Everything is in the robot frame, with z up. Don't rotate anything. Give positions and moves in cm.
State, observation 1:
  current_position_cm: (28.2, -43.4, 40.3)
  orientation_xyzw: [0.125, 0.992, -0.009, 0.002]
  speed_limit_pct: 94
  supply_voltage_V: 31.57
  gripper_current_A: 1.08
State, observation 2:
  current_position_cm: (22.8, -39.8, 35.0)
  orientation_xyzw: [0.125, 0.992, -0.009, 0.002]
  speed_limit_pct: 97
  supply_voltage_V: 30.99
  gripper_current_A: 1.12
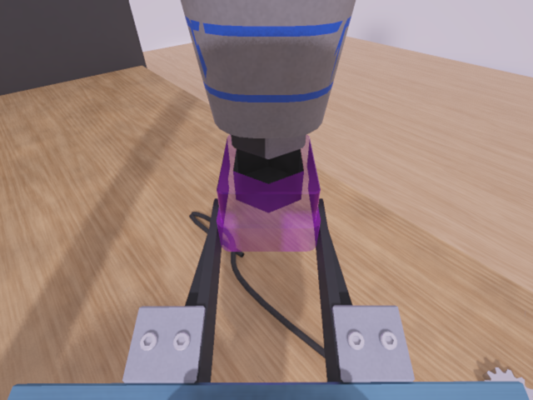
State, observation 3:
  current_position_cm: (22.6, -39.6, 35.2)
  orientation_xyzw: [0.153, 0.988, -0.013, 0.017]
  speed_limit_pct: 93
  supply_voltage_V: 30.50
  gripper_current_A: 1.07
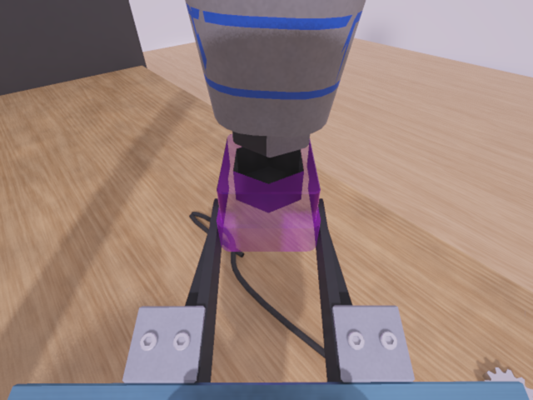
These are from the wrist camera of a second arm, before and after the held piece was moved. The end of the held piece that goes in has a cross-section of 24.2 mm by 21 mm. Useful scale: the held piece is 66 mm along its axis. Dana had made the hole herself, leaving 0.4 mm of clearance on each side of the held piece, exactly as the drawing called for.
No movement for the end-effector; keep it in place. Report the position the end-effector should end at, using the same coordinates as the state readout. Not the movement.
(22.6, -39.6, 35.2)

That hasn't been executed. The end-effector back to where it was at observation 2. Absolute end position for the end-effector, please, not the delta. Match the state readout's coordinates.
(22.8, -39.8, 35.0)
